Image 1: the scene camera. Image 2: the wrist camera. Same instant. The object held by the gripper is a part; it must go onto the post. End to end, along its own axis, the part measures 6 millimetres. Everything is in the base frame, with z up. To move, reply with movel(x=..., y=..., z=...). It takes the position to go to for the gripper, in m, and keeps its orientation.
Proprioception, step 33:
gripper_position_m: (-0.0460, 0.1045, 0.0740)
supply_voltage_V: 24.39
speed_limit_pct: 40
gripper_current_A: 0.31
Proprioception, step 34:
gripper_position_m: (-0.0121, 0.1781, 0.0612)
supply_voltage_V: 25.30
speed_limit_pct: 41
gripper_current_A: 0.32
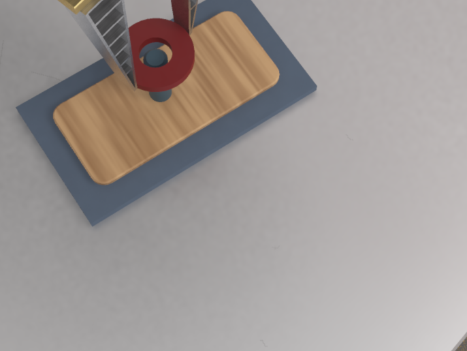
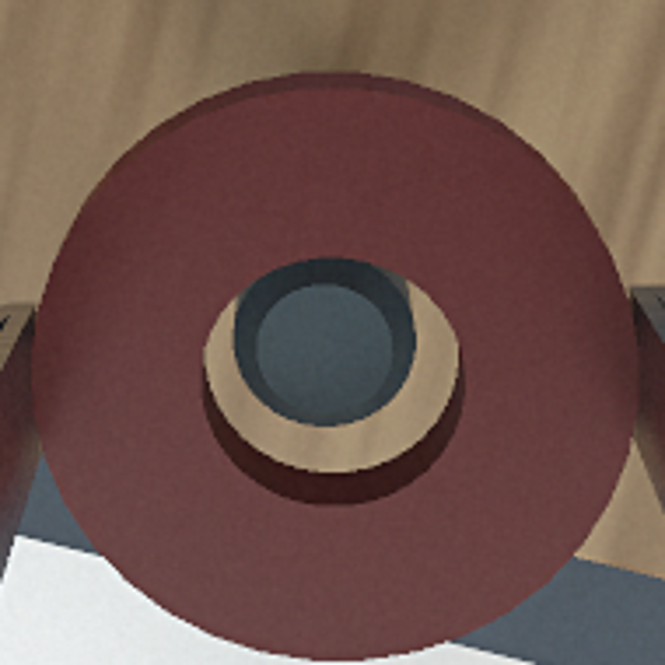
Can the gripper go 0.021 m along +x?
movel(x=0.0089, y=0.1781, z=0.0612)
